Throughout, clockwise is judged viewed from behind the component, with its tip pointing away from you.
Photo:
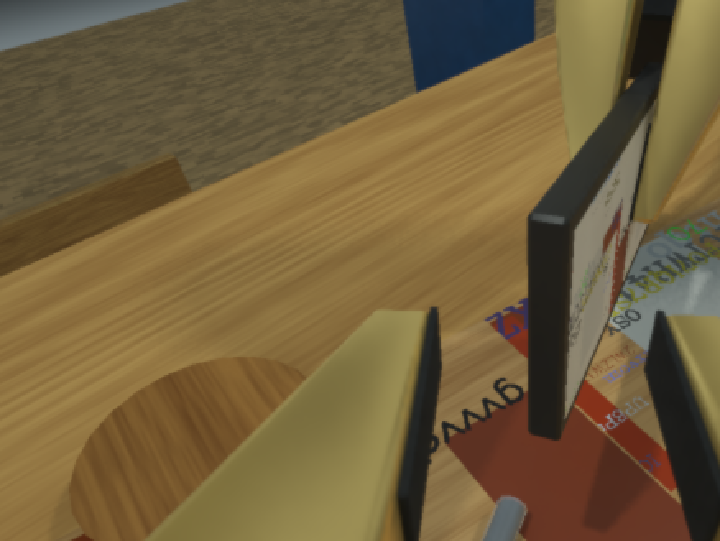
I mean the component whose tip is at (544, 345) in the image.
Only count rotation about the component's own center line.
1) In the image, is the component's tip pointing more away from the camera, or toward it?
toward
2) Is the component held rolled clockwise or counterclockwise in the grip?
clockwise
